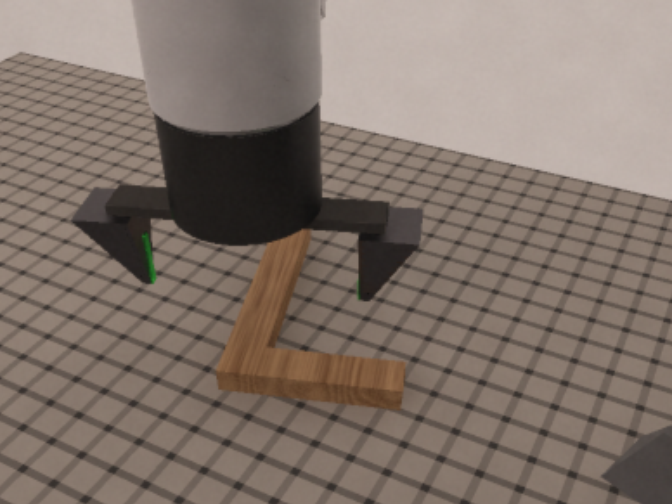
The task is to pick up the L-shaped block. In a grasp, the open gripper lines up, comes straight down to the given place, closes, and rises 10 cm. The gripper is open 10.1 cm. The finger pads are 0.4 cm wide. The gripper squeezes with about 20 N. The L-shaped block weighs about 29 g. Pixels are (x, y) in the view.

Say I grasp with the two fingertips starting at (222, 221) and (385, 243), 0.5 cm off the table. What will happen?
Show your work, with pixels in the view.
Way in: clear.
The fingers overlap it by 0.7 cm from their tips.
Width at the pads: 1.9 cm
Once gripped, the pads press on it head-on.
Weight: about 29 g
Center of mass: (288, 321), 8.5 cm horizontally from the middle of where it's gripped
The pads can hold that.
Answer: It's held firmly, and lifts cleanly.
